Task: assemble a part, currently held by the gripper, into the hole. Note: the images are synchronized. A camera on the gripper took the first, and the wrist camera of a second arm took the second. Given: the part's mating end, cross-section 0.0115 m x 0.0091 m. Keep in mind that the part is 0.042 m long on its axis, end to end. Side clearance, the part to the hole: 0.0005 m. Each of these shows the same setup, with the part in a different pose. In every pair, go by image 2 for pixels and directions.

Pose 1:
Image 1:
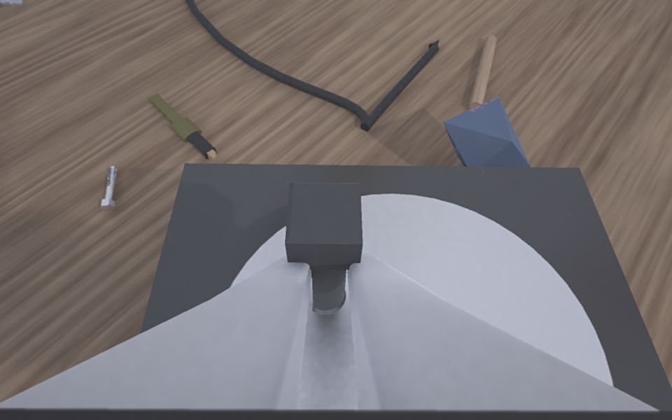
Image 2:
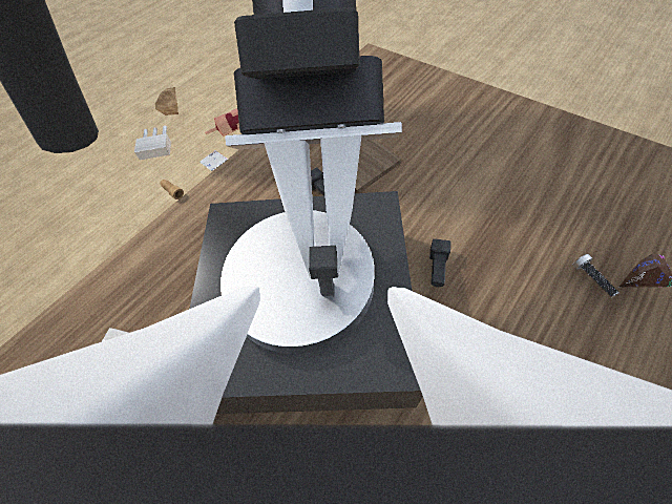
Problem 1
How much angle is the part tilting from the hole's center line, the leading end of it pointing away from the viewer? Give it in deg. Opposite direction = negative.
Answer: 0
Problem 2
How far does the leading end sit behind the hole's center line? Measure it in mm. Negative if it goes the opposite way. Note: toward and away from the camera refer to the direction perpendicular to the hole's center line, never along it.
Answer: 0
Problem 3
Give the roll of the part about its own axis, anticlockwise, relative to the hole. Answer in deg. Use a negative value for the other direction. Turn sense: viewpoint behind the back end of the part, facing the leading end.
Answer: 0
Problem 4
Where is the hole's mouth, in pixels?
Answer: [328, 289]

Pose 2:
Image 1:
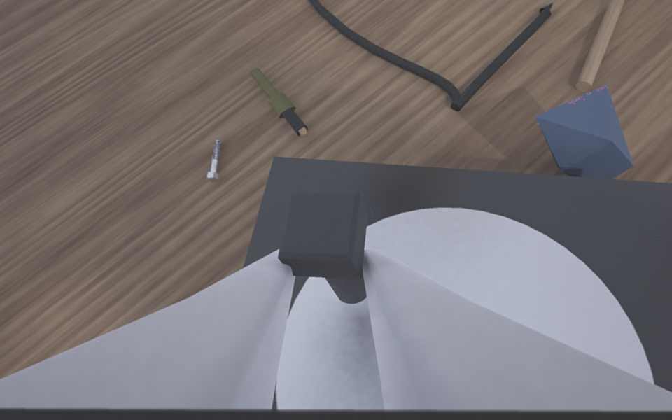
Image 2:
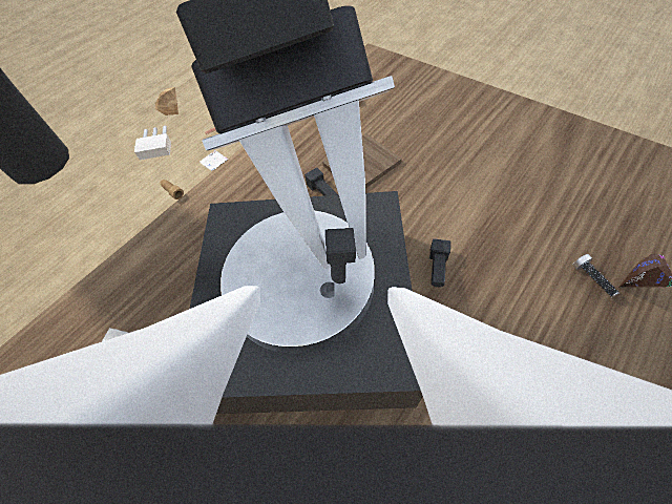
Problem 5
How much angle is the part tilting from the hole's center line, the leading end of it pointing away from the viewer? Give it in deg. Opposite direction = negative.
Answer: 1
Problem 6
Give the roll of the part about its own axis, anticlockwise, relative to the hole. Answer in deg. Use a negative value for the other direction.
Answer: 3
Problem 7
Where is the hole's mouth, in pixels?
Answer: [328, 289]

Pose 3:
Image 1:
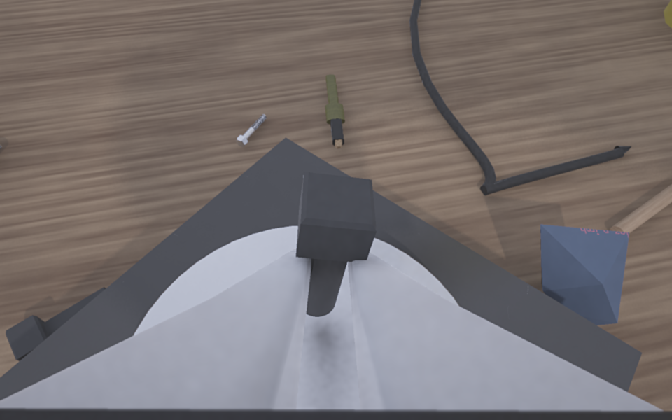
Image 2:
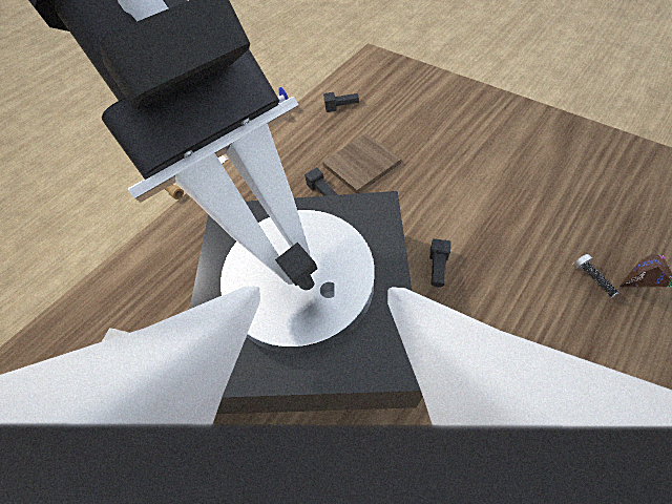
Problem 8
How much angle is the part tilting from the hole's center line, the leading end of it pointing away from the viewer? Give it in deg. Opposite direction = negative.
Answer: 11
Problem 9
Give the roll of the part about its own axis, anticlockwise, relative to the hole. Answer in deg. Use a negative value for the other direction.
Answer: 38
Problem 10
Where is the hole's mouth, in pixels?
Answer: [328, 289]

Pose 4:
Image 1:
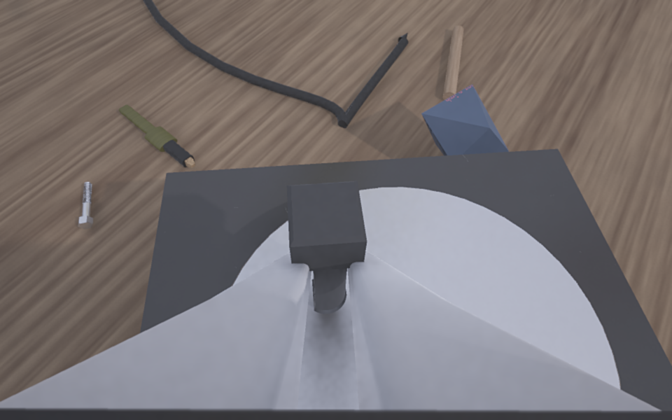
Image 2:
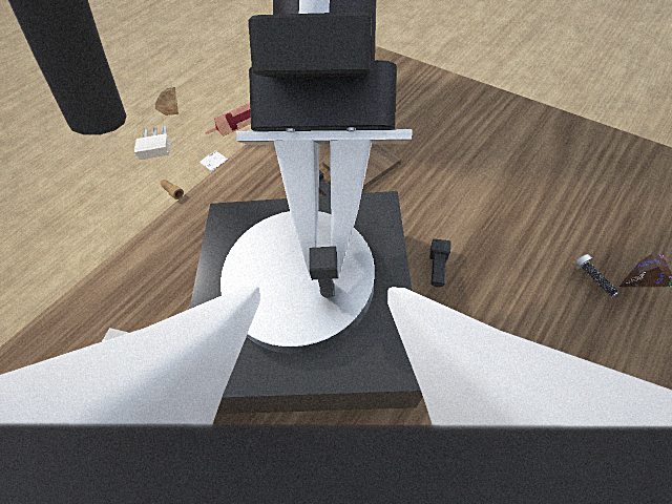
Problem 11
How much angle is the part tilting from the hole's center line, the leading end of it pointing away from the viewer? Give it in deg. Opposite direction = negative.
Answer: 0
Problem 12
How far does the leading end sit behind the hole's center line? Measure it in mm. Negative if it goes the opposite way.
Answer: 0
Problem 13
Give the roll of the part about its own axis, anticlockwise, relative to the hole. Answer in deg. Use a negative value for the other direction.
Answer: 0
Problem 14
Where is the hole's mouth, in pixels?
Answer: [328, 289]

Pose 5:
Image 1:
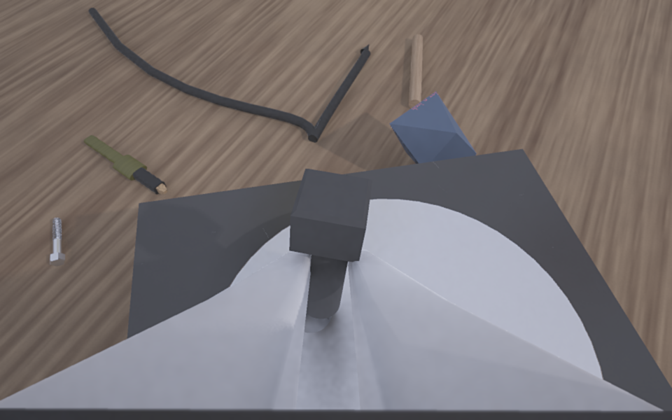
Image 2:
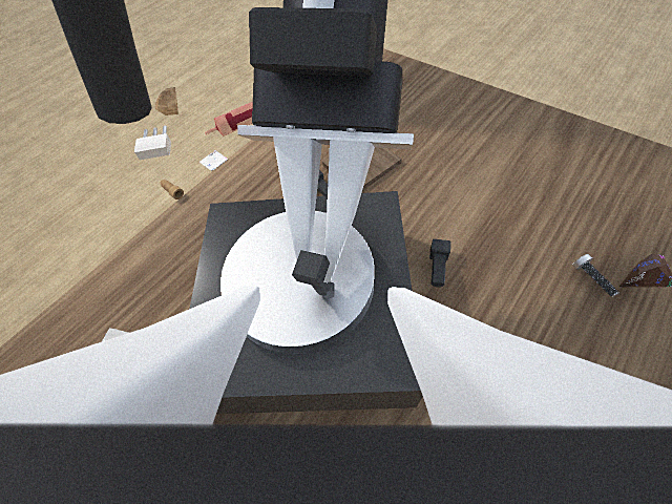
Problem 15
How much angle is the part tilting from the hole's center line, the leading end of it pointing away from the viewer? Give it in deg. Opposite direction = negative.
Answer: 7
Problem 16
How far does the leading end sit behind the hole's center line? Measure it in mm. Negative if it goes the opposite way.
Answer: 0
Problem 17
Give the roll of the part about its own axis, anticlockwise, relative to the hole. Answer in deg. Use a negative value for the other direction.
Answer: -20
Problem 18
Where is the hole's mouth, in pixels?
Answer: [328, 289]
